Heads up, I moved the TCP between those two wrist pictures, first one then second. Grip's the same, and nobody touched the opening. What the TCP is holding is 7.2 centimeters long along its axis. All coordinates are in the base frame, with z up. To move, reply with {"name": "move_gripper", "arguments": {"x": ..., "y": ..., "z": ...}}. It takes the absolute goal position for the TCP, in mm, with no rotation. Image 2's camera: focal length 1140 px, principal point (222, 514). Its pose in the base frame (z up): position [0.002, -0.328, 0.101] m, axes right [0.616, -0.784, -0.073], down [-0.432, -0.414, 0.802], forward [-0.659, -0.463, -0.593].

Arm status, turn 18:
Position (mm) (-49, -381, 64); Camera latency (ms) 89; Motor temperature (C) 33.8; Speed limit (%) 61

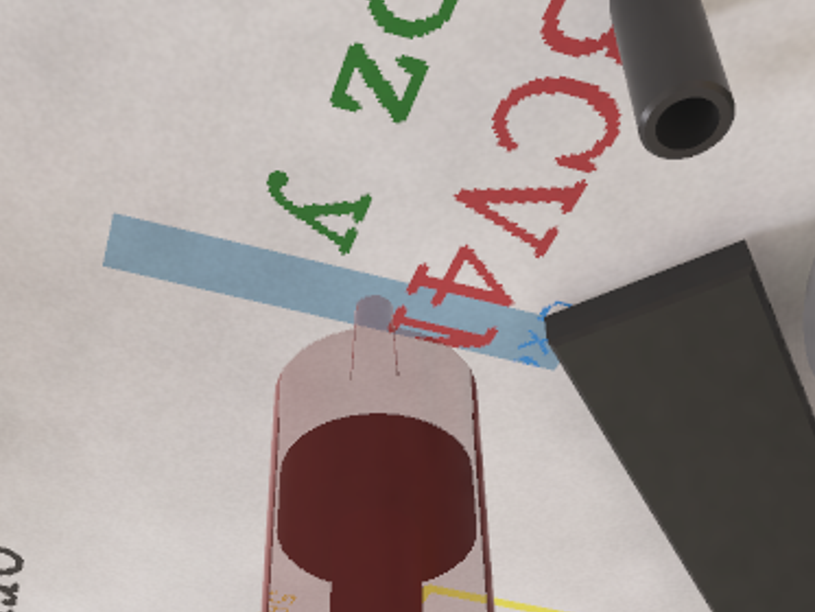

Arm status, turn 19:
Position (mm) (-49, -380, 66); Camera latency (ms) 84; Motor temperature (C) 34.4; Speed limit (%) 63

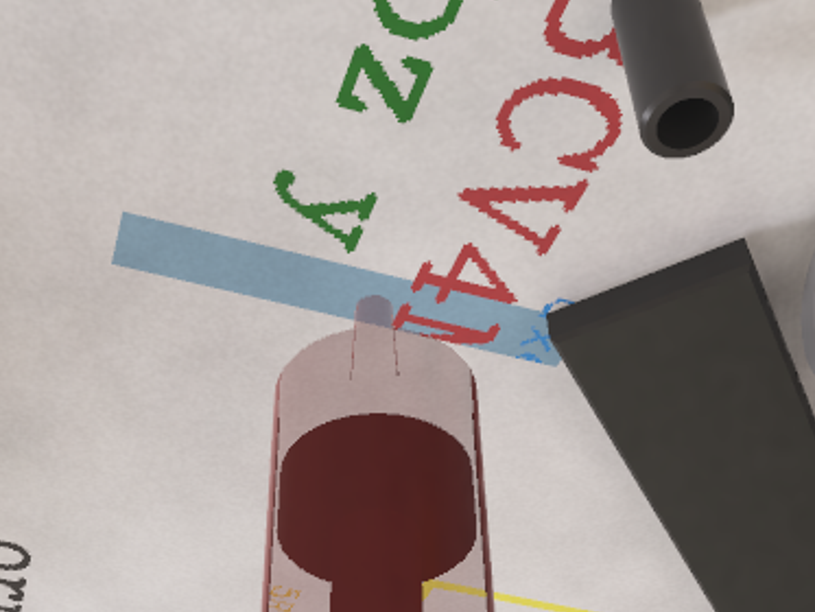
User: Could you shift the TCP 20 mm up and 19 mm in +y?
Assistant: {"name": "move_gripper", "arguments": {"x": -49, "y": -361, "z": 86}}
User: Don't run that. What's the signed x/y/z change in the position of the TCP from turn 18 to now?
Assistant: (0, 1, 2)
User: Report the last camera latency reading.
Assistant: 84 ms
